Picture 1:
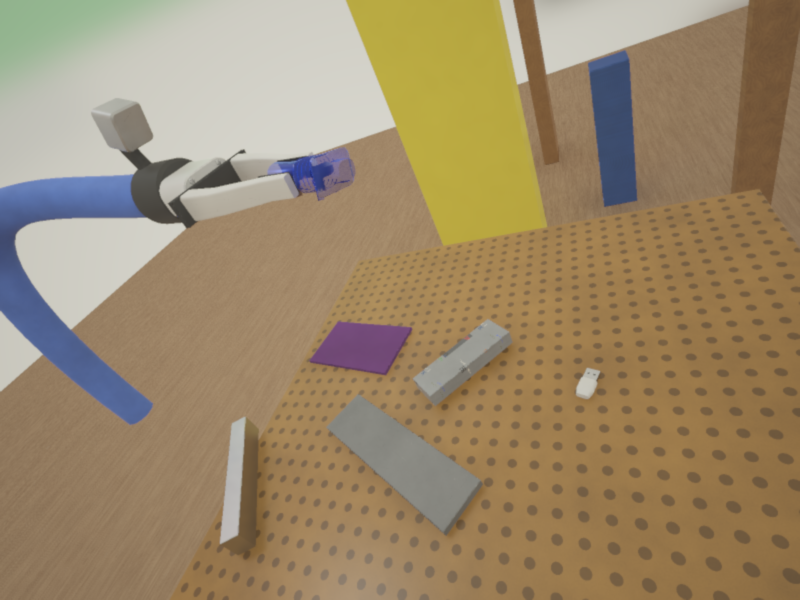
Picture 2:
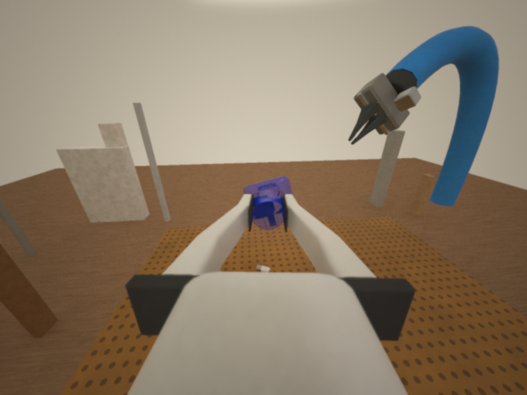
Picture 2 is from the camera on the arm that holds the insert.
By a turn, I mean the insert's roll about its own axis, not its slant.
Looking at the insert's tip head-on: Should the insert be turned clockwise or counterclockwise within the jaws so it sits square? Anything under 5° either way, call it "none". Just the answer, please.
counterclockwise

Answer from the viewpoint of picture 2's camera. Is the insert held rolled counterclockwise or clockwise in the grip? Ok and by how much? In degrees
15° counterclockwise
